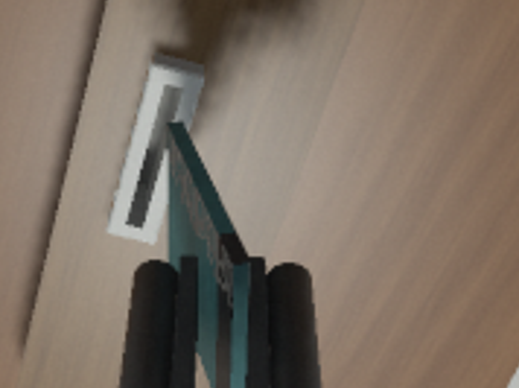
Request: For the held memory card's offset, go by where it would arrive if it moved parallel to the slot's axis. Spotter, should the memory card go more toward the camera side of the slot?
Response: No
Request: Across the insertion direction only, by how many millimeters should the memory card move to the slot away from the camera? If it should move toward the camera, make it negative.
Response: +3 mm
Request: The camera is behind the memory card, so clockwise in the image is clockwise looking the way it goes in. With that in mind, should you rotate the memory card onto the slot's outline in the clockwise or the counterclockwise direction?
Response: Rotate it in the clockwise direction.
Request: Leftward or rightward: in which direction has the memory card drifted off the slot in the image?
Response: Rightward
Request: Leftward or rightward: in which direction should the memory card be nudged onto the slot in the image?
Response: Leftward
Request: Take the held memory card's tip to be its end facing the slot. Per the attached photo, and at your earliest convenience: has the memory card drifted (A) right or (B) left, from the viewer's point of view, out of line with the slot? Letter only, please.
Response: A
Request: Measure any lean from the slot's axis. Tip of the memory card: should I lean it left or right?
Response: Right.
